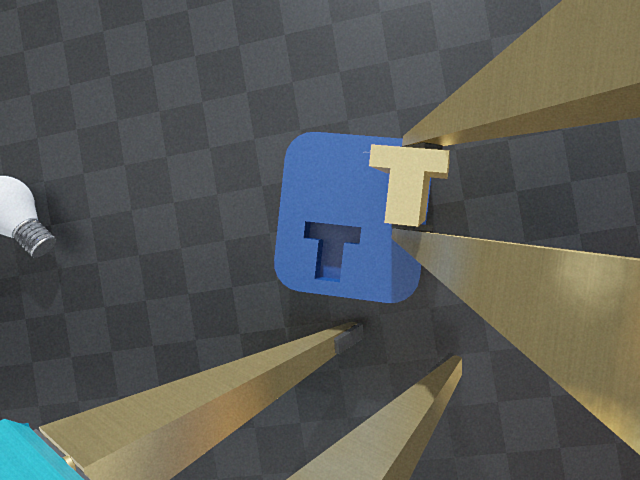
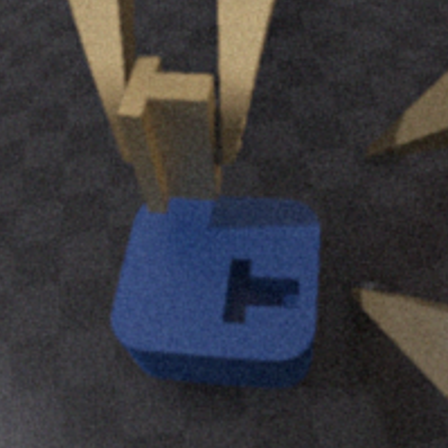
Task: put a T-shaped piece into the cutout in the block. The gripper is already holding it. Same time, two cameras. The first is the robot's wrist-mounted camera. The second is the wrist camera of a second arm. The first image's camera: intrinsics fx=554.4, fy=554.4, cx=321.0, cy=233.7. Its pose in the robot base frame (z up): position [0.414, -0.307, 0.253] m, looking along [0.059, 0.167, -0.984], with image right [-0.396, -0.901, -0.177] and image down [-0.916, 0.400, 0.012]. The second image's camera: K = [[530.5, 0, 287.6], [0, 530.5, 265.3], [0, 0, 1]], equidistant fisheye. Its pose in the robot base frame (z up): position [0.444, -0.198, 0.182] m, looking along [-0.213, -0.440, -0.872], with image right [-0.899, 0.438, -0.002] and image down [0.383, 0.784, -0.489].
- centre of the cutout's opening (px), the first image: (330, 252)
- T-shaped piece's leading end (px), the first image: (415, 189)
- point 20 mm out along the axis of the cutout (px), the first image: (321, 255)
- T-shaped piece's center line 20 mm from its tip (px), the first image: (411, 188)
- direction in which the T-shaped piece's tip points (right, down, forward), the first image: [0.23, -0.06, 0.97]
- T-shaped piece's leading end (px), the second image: (186, 186)
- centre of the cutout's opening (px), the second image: (262, 291)
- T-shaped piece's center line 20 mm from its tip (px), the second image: (179, 149)
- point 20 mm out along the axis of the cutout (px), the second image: (259, 260)
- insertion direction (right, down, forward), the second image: [0.00, 0.49, 0.87]
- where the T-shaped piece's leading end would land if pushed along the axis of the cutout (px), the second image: (192, 207)
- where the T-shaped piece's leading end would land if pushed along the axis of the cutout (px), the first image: (415, 191)
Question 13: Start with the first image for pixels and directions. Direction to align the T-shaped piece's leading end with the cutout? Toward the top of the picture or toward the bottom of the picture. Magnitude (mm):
24.5 mm down
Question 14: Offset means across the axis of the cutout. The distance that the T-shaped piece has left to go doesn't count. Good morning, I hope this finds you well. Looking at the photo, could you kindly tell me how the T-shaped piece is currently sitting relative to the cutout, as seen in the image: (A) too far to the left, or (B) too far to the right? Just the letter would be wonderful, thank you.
B
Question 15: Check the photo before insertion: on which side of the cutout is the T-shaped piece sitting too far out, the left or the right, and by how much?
The right, 34.3 mm
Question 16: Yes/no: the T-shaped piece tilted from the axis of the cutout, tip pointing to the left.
no
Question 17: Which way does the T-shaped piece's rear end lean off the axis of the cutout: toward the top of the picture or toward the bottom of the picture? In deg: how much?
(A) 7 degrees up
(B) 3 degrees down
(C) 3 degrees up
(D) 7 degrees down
B
